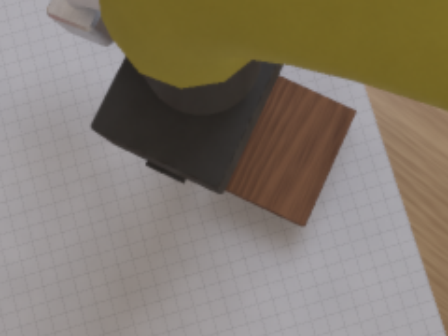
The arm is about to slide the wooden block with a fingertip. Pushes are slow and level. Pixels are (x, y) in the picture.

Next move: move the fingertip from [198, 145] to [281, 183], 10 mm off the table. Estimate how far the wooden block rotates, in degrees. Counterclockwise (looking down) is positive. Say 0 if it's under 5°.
33
